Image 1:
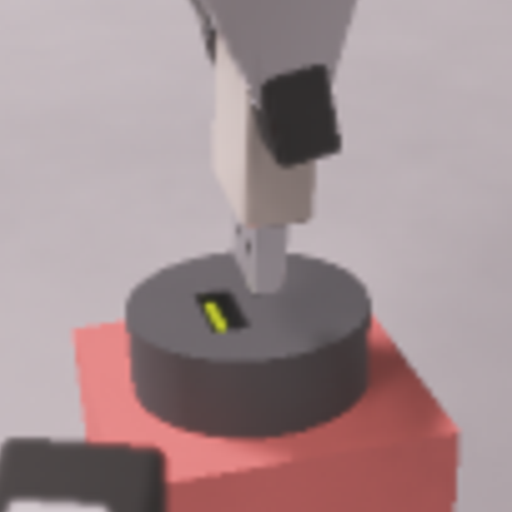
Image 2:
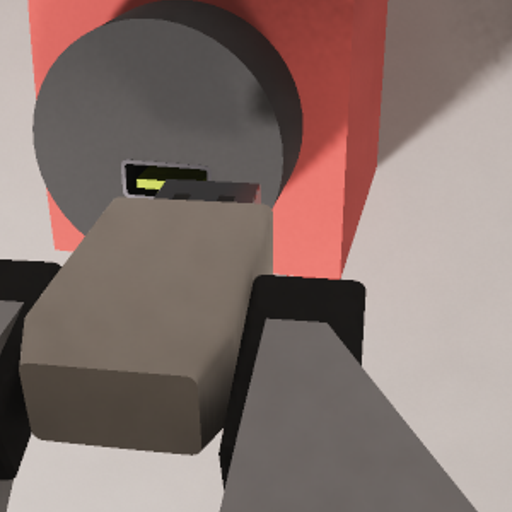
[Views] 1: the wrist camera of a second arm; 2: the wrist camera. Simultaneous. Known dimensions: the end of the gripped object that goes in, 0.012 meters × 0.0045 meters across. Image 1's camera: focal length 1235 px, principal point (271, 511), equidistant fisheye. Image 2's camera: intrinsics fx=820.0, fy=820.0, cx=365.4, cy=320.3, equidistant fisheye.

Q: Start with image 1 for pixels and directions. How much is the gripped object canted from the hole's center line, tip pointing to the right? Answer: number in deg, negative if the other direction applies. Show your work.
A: Tip at (258, 272)
10 mm back along its center line: (260, 209)
If it were straight, that would be at (255, 206)
The difference has a component of 4.9 px to the right
At about 7.43 px/mm, that's 4.9 / 7.43 = 0.7 mm
Its tail end leans asin(0.7 / 10) = 4° that way, so its tip points to the left
=> -4
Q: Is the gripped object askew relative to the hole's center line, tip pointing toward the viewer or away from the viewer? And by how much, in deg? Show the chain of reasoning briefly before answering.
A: If it were straight, the gripped object would be seen about 64° from end-on
It's seen about 59° from end-on
Its tail end leans 64 - 59 = 5° toward the viewer, so its tip points away from the viewer
=> 5 deg away
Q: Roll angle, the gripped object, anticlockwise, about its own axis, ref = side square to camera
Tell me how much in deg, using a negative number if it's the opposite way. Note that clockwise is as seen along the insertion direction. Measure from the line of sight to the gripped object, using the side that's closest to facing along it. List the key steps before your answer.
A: Across its tip, its midline runs from (242, 273) to (273, 270)
Square to the camera, that would run from (241, 271) to (274, 273)
So it's rolled about 16° anticlockwise
=> +16
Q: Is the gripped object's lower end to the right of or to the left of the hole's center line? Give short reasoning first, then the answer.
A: Tip at (258, 272), hole at (221, 310)
Gap along the axis ≈ 10.6 mm
Pushed straight in, it lands at (260, 338)
Its miss has a component of 37.8 px to the right
Scale that way ≈ 6.84 px/mm
Offset = 37.8 / 6.84 = 5.5 mm
=> Right
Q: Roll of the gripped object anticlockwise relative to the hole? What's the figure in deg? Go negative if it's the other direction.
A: 0
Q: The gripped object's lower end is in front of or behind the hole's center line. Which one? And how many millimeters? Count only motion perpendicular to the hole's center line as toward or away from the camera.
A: 9.3 mm in front
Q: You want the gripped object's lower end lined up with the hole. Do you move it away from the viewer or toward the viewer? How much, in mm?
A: 9.3 mm away
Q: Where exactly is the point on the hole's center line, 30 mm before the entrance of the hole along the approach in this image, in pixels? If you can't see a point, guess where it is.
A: (211, 122)
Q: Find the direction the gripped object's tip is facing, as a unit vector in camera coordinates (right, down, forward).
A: [-0.04, 0.74, 0.67]
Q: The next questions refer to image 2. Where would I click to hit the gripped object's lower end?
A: (213, 197)
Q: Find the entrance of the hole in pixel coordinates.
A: (166, 182)
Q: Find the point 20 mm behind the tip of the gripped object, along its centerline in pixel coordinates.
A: (176, 271)
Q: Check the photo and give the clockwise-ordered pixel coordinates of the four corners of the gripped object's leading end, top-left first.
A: (165, 178), (261, 182), (261, 216), (167, 211)
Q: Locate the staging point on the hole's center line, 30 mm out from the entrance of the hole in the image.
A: (74, 291)
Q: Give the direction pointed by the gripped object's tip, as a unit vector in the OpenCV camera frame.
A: [0.03, -0.51, 0.86]
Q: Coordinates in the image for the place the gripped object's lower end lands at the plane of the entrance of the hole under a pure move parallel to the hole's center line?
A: (236, 165)
